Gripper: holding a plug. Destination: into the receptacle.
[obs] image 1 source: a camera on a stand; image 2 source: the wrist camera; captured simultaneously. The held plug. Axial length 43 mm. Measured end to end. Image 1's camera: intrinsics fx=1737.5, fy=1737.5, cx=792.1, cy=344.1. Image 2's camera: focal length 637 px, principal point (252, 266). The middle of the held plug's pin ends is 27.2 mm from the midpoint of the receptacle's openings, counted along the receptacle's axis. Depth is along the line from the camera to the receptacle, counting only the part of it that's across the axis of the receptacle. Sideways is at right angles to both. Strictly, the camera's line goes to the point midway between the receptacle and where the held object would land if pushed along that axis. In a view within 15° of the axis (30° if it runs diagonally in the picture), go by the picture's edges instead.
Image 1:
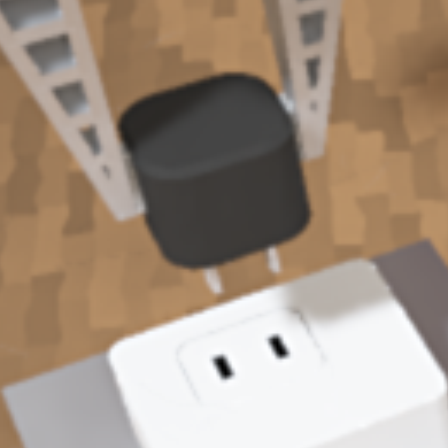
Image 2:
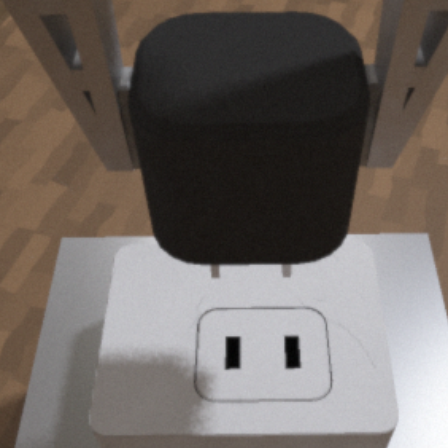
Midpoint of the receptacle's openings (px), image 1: (250, 356)
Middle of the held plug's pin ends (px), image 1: (243, 274)
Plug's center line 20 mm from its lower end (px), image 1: (225, 204)
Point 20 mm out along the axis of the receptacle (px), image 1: (234, 294)
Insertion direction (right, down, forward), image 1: [-0.05, 0.68, 0.73]
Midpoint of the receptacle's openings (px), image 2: (262, 352)
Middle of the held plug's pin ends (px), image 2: (251, 265)
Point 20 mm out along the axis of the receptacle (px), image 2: (263, 298)
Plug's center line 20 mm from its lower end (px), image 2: (250, 187)
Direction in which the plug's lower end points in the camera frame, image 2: [0.01, 0.61, 0.79]
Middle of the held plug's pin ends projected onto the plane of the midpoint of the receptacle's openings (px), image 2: (251, 342)
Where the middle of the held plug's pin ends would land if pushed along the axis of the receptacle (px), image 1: (264, 360)
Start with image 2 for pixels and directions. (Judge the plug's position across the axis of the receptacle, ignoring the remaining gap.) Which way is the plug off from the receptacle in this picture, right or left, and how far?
Left, 2 mm
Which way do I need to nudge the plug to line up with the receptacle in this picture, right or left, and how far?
Right, 2 mm
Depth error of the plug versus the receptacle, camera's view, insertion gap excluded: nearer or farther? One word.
farther
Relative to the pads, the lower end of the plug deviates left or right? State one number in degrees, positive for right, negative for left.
0
